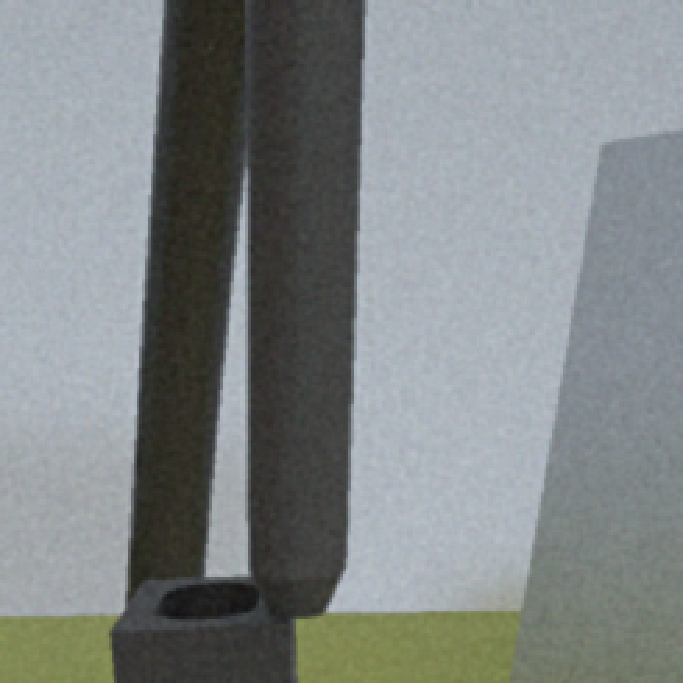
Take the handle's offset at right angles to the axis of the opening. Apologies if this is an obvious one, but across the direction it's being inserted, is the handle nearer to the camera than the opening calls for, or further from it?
nearer
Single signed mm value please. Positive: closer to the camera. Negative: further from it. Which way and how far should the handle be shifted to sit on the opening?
-6.4
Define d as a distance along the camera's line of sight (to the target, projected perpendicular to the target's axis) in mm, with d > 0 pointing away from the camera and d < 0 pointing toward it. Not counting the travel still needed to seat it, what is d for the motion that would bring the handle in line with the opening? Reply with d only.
6.4
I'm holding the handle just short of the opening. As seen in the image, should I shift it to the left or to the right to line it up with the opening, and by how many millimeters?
To the left, 8.0 mm
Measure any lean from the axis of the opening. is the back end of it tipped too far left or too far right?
right
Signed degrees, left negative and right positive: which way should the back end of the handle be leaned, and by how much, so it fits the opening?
-3°
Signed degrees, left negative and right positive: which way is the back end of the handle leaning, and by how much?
+3°
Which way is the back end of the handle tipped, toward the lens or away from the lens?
Toward the lens
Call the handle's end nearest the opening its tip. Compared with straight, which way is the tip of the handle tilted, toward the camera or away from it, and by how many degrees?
Away from the camera, 2°
